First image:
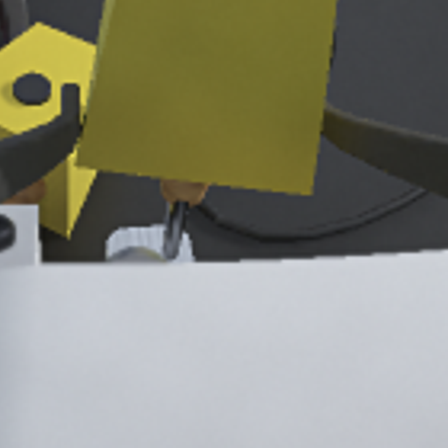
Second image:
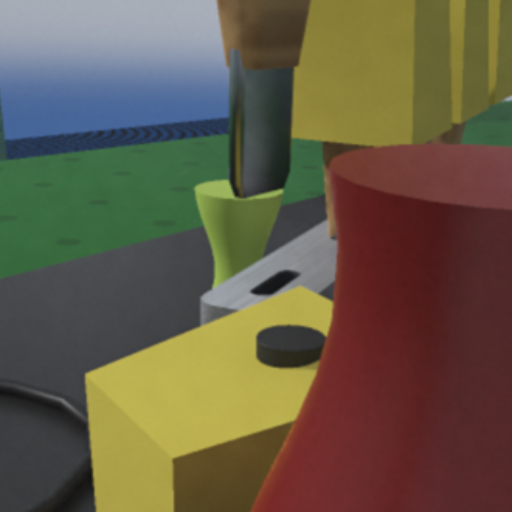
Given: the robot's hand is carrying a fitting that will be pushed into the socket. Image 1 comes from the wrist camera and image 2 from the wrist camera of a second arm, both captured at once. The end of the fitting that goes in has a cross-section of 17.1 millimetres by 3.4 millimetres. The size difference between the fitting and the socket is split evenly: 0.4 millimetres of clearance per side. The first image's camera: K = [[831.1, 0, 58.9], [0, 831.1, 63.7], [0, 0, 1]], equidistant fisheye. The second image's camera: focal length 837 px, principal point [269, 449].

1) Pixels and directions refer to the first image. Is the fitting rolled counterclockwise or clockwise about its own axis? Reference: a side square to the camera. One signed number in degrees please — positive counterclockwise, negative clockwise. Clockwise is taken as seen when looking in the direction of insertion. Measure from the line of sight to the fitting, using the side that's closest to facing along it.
5

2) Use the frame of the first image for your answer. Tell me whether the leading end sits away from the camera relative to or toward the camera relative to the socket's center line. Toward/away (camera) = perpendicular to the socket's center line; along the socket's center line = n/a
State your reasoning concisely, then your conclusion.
The first image: leading end at [171, 232], socket at [157, 297]
The second image: leading end at [259, 192], socket at [276, 282]
Let g be the gap along the axis, d the offset away from the first image's camera, and s the offset to the right in the first image
s ≈ -0.2 mm
In the first image it looks 14.0 mm out along the axis: 0.46 g + 0.89 d = 14.0
In the second image it looks 16.9 mm out along the axis: 0.95 g - 0.23 d + 0.2 s = 16.9
Solving: g = 19.2 mm, d = 5.8 mm
Answer: Away

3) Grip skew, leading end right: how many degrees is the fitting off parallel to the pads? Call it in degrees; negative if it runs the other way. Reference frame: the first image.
0

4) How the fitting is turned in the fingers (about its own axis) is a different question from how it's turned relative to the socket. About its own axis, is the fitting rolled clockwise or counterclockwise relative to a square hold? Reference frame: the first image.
Clockwise

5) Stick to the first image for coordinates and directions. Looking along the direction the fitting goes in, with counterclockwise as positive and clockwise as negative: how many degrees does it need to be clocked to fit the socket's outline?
13°
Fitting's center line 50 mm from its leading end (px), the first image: [203, 73]
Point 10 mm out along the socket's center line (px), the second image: [277, 234]
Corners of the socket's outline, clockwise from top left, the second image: [249, 292], [283, 269], [301, 272], [268, 296]
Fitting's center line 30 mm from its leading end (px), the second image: [264, 16]
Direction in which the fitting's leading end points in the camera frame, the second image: [-0.03, 0.87, 0.49]
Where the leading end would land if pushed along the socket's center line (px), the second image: [257, 288]
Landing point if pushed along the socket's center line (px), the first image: [162, 274]
